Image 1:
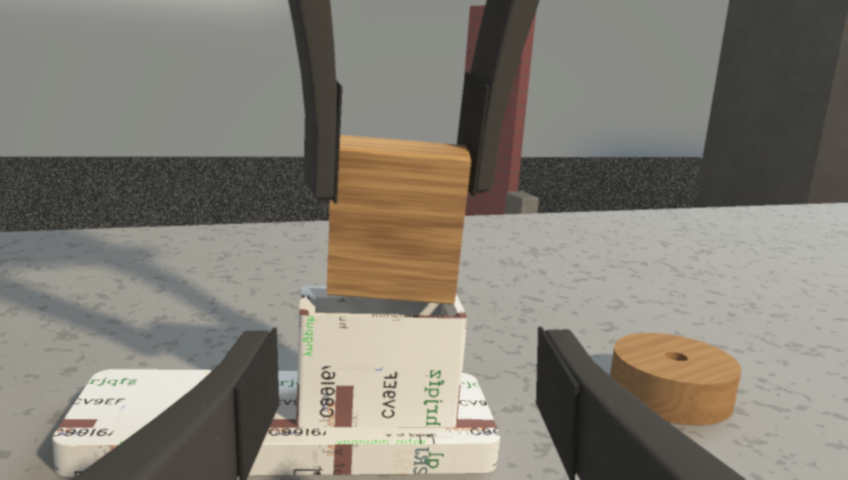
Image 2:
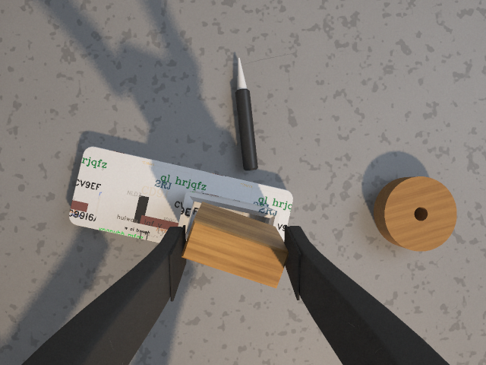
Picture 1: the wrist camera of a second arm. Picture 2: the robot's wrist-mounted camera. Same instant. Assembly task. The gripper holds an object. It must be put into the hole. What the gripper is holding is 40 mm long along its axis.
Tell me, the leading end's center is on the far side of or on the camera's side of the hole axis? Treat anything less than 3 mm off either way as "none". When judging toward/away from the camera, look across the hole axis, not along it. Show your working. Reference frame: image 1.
Leading end at (391, 290), hole at (381, 301)
Gap along the axis ≈ 3.2 mm
Pushed straight in, it lands at (390, 301)
Its miss has a component of 0.7 px away from the camera
Scale that way ≈ 1.27 px/mm
Offset = 0.7 / 1.27 = 0.6 mm
So: none
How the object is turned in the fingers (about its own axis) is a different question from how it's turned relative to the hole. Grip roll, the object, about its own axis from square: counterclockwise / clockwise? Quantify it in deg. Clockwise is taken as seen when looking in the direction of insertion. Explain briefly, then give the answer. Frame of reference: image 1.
Across its leading end, its midline runs from (331, 285) to (451, 294)
Square in the fingers, that would run from (332, 294) to (447, 285)
So it's rolled about 20° clockwise
So: 20° clockwise
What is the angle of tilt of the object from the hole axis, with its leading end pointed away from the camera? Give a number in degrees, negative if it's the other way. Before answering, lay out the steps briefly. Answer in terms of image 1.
Leading end at (391, 290)
30 mm back along its center line: (399, 184)
If it were straight, that would be at (398, 181)
The difference has a component of 2.5 px towards the camera
At about 0.75 px/mm, that's 2.5 / 0.75 = 3.3 mm
Its tail end leans asin(3.3 / 30) = 6° that way, so its leading end points away from the camera
So: 6
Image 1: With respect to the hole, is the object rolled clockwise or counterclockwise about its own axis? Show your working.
Across its leading end, its midline runs from (331, 285) to (451, 294)
Matched to the hole, that would run from (331, 288) to (450, 291)
So it's rolled about 7° clockwise
So: Clockwise
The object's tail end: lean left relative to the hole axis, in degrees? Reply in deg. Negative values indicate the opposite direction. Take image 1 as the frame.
-1
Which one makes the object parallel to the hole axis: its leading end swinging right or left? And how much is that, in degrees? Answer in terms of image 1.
1° right
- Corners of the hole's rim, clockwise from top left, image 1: (315, 290), (442, 293), (450, 313), (314, 310)
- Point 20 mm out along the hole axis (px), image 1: (385, 230)
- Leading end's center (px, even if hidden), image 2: (234, 227)
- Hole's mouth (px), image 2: (228, 226)
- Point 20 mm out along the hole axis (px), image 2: (229, 232)
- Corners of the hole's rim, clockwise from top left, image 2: (192, 201), (270, 218), (263, 251), (185, 234)
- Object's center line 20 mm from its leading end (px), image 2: (234, 239)
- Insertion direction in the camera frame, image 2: [-0.06, 0.01, 1.00]
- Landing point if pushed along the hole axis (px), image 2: (233, 227)
